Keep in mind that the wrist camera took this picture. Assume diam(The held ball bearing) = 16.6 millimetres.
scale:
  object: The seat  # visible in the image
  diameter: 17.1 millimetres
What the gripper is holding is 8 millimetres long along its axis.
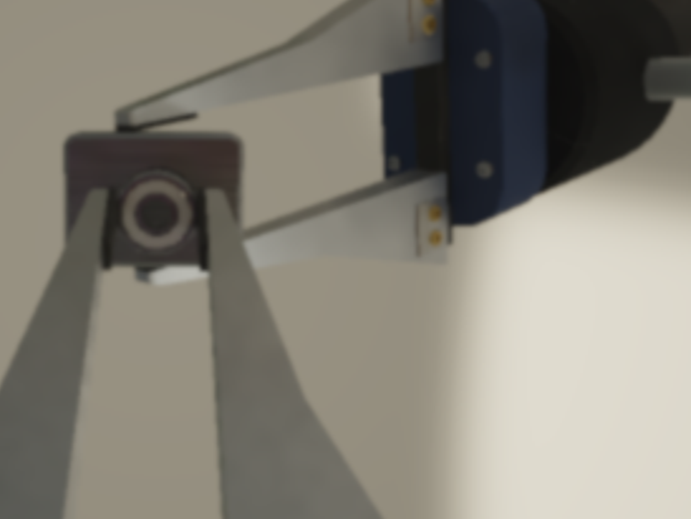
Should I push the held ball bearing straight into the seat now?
Yes. It's lined up and straight, so push it straight in.
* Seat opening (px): [157, 204]
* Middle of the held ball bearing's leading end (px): [157, 209]
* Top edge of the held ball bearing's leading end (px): [157, 170]
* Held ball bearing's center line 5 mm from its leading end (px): [156, 212]
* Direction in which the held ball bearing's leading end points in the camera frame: [0.01, -0.17, 0.99]
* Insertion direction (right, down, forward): [0.01, -0.17, 0.99]
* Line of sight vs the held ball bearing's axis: 7.3°

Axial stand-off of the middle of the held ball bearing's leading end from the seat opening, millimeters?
Can't tell exactly when looking along the axis: roughly 0 to 19 mm. A look from the side would help.
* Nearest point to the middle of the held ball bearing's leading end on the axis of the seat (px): [157, 209]
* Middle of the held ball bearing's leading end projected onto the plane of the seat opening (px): [157, 204]
